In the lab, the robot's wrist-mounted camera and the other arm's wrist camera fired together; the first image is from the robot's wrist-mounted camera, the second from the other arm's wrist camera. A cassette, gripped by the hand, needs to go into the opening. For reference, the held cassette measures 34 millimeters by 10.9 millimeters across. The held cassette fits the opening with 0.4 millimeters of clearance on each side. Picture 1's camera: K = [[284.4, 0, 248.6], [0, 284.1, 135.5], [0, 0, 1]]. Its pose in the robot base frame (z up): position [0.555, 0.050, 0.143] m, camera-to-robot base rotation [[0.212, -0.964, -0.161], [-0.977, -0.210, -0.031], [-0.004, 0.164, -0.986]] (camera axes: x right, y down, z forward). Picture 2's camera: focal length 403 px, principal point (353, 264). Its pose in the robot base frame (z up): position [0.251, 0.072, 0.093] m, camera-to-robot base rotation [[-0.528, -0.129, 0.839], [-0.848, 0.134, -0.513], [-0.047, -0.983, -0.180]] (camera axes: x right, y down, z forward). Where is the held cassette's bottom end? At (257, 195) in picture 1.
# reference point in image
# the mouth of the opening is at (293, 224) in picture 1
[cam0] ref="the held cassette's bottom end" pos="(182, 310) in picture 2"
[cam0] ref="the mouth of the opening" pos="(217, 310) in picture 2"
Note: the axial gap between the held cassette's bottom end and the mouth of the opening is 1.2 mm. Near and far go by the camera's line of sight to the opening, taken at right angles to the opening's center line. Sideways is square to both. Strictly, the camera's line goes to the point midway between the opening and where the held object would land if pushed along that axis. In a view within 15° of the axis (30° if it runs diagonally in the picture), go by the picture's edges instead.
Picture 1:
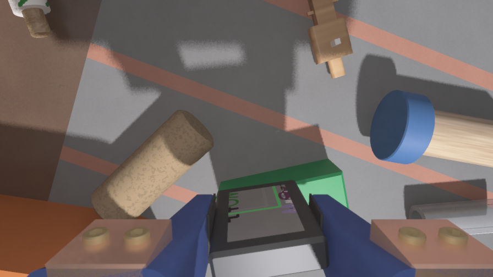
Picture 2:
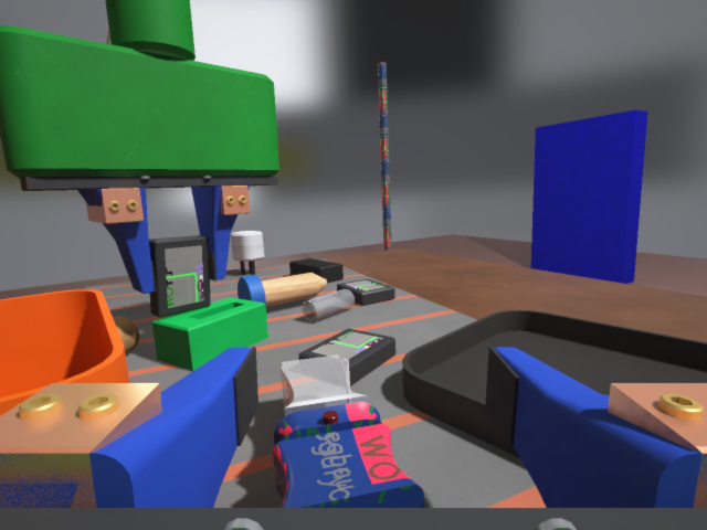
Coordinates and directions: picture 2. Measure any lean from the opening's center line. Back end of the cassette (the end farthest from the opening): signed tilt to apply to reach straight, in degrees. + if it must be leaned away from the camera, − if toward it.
2°

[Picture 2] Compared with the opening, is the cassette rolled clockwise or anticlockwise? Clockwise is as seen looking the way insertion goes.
clockwise

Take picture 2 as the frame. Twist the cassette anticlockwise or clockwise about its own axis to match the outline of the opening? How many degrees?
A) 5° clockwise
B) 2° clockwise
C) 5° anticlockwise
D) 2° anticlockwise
C

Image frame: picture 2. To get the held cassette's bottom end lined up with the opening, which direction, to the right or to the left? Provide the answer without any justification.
right

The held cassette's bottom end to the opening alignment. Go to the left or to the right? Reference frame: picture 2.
right

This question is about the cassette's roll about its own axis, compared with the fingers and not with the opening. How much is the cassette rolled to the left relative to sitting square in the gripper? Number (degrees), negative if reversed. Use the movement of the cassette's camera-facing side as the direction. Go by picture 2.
-8

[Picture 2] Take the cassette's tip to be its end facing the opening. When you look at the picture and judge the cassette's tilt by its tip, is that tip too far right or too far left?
The tip is too far left.

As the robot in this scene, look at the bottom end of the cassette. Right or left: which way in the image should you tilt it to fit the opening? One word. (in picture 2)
right
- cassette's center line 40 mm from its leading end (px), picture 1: (268, 252)
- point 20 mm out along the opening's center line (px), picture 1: (301, 249)
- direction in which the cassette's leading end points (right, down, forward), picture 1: [-0.05, -0.22, 0.97]
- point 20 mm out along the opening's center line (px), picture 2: (214, 278)
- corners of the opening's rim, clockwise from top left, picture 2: (186, 316), (233, 302), (245, 304), (199, 319)
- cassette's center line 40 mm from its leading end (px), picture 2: (179, 246)
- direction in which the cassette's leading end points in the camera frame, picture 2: [-0.03, 0.98, 0.18]
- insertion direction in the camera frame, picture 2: [0.05, 0.98, 0.18]
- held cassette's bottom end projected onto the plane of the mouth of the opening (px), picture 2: (182, 312)
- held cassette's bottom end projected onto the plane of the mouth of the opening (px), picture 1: (257, 194)

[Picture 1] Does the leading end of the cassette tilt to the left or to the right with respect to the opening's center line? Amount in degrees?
left, 2°

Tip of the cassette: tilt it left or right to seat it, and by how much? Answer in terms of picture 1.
Right by 2°
